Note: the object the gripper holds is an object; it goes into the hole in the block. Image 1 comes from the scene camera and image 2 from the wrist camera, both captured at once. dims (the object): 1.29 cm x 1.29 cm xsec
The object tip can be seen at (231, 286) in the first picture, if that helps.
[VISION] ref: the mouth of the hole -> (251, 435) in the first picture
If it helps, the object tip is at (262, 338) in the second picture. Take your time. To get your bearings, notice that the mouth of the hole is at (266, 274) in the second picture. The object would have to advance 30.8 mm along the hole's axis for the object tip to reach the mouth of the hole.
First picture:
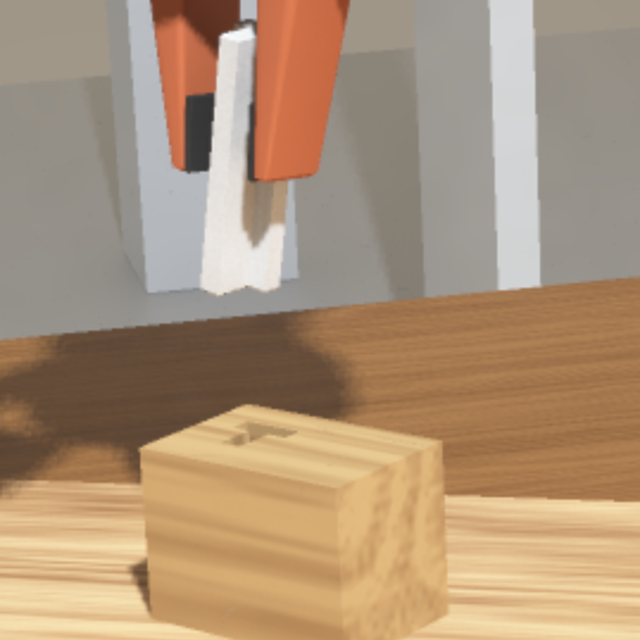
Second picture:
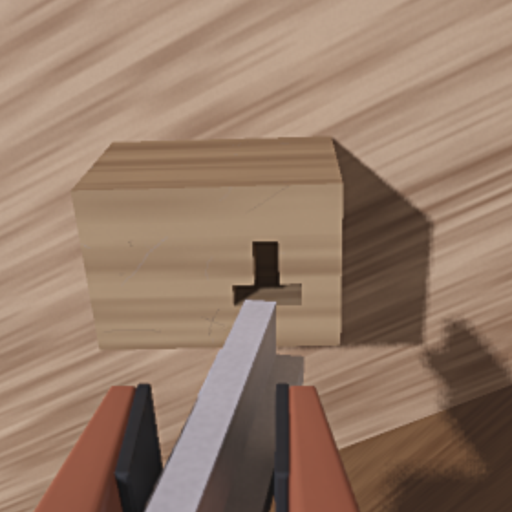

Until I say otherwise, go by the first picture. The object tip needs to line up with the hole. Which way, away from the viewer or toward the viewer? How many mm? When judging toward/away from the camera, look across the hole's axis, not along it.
Away, 2.4 mm

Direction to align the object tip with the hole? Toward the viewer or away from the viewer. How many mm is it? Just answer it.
Away, 2.4 mm

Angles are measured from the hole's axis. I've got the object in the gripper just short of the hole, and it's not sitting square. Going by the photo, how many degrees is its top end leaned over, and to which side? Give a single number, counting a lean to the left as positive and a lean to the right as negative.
-7.6°

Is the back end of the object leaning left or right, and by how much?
Right, 7.6°

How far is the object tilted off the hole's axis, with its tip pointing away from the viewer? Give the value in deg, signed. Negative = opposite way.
5.7
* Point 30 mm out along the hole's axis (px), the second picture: (262, 354)
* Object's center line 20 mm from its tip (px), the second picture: (231, 417)
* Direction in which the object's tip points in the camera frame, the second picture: [0.16, -0.51, 0.84]
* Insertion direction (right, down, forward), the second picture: [0.00, -0.50, 0.87]
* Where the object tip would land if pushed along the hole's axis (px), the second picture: (266, 258)
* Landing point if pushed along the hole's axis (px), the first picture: (240, 439)
